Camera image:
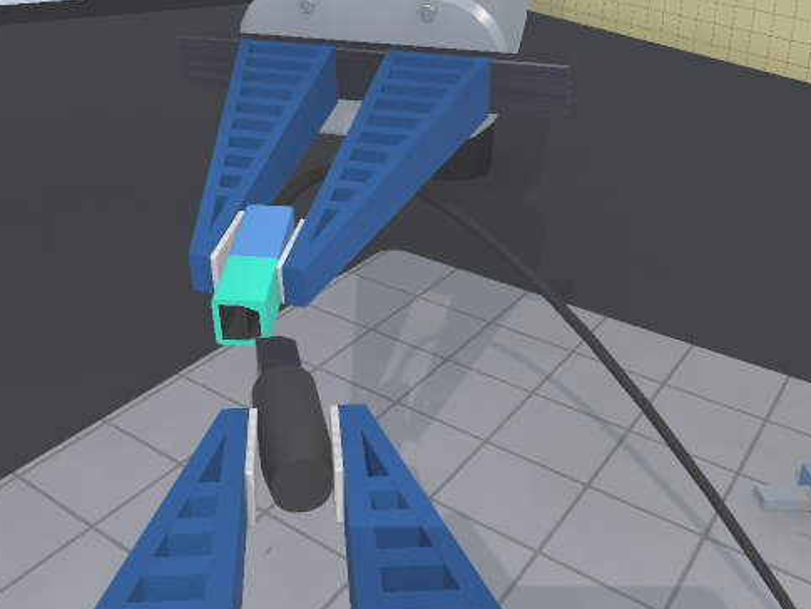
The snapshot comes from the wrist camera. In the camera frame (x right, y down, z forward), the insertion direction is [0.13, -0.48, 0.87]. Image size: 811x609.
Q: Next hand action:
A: Tilt the held connector's rear end 14° left and 14° away from the camera, pivoting on its tip. Move the held connector 7.9 mm left and 1.3 mm towards the camera. Then guide it straight in.

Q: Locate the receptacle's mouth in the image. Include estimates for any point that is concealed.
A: [240, 323]

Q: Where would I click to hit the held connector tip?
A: [275, 354]

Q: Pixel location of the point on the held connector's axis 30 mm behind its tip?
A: [298, 464]

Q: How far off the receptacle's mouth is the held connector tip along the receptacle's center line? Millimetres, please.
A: 3.8 mm

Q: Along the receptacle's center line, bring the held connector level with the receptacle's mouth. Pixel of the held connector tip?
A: [279, 340]

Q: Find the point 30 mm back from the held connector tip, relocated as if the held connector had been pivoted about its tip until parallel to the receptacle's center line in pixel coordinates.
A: [240, 489]

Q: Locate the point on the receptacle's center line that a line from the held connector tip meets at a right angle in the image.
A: [235, 337]
